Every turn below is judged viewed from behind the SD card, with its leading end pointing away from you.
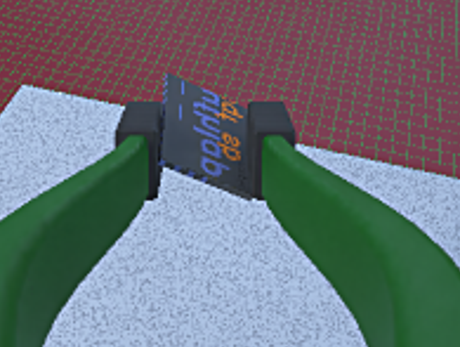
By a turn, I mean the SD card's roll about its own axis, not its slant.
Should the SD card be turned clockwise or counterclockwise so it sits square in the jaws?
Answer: Counterclockwise

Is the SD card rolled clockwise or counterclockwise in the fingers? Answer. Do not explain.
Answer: Clockwise
